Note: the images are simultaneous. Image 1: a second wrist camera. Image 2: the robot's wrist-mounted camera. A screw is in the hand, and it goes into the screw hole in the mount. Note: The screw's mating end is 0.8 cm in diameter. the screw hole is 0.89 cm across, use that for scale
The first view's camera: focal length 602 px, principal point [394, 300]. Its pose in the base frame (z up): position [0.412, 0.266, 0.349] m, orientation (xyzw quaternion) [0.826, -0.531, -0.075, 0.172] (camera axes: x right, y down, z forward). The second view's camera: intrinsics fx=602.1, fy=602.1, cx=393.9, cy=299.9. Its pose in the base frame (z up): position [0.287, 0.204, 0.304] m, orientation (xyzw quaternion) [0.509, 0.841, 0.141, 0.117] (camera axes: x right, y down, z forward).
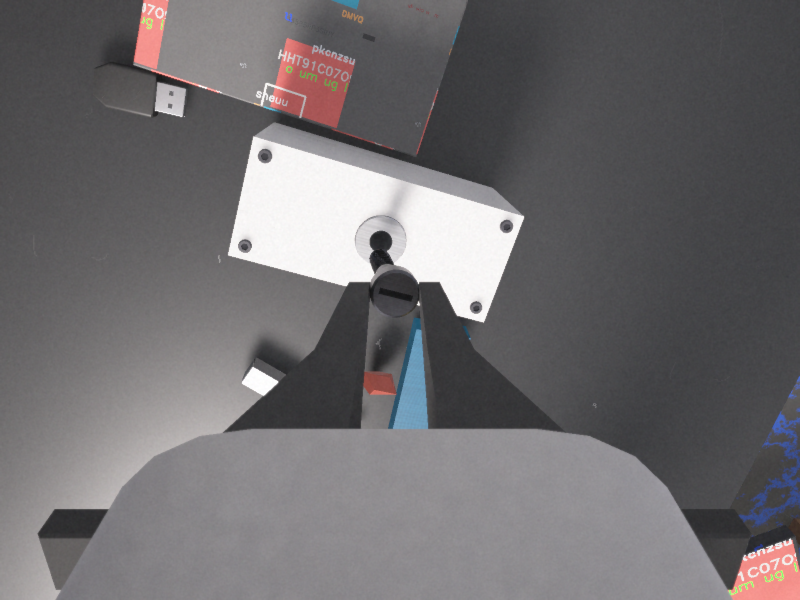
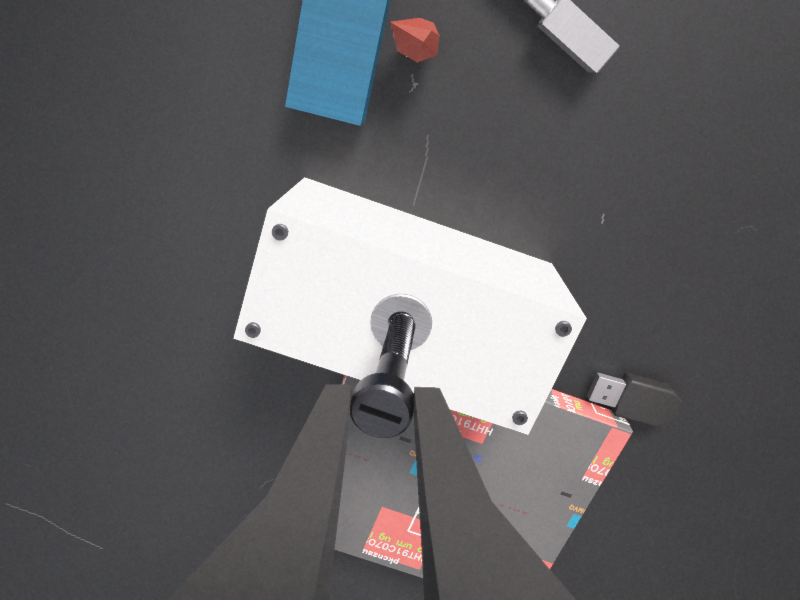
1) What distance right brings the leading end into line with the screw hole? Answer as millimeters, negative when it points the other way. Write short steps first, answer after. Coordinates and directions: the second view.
Leading end at [402, 324], screw hole at [401, 324]
Gap along the axis ≈ 9.1 mm
Pushed straight in, it lands at [404, 313]
Its miss has a component of 1.9 px right
Scale that way ≈ 3.12 px/mm
Offset = 1.9 / 3.12 = 0.6 mm
=> -0.6

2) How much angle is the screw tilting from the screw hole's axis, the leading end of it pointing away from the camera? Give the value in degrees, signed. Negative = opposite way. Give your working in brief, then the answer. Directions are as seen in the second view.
If it were straight, the screw would be seen about 23° from end-on
It's seen about 28° from end-on
Its back end leans 28 - 23 = 5° farther from the camera, so its leading end points closer to the camera
=> -5

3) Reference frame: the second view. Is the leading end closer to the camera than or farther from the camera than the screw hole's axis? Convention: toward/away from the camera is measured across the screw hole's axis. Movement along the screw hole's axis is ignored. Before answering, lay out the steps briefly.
The second view: leading end at [402, 324], screw hole at [401, 324]
The first view: leading end at [379, 258], screw hole at [380, 241]
Let g be the gap along the axis, d the offset away from the second view's camera, and s the offset to the right in the second view
s ≈ 0.6 mm
In the second view it looks 0.0 mm out along the axis: 0.4 g + 0.92 d = 0.0
In the first view it looks 6.1 mm out along the axis: 0.27 g - 0.95 d - 0.17 s = 6.1
Solving: g = 9.1 mm, d = -3.9 mm
=> closer

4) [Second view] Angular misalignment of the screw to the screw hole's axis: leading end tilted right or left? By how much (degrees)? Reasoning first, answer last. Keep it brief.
Leading end at [402, 324]
30 mm back along its center line: [389, 376]
If it were straight, that would be at [398, 370]
The difference has a component of 7.6 px left
At about 3.85 px/mm, that's 7.6 / 3.85 = 2.0 mm
Its back end leans asin(2.0 / 30) = 4° that way, so its leading end points right
=> right, 4°
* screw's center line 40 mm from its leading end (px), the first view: [393, 288]
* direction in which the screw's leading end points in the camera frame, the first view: [-0.13, -0.30, 0.95]
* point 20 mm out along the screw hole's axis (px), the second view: [398, 351]
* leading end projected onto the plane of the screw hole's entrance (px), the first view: [378, 251]

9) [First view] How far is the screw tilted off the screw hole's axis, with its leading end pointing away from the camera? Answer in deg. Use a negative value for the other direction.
3

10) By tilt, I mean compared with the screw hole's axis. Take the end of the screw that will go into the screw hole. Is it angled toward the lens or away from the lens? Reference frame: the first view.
Away from the lens

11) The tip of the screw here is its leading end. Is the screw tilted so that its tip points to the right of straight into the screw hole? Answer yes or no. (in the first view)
no

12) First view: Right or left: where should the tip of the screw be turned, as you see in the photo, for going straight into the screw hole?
right
